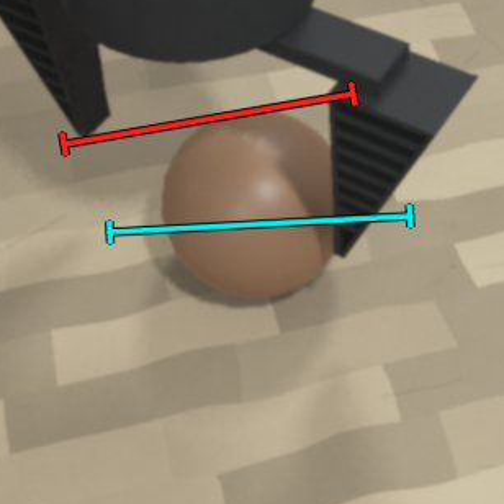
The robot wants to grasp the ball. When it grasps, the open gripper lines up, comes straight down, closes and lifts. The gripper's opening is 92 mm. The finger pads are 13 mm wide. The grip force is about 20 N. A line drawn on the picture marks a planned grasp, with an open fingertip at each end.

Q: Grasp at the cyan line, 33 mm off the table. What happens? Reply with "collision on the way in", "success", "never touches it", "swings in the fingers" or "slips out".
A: success
